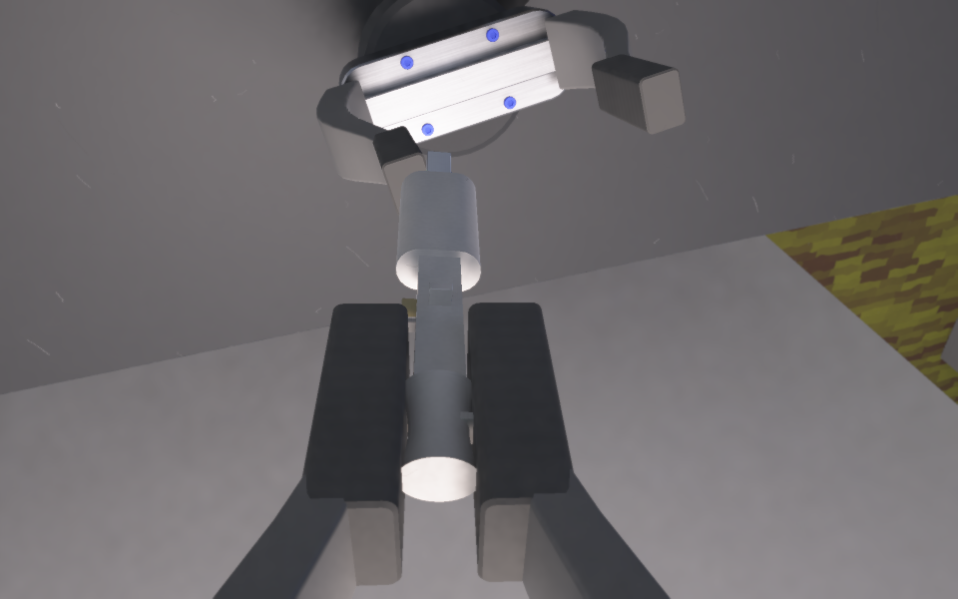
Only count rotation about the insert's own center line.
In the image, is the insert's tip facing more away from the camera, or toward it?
Away
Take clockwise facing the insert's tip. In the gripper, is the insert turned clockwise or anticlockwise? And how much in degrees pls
Anticlockwise, 4.1°
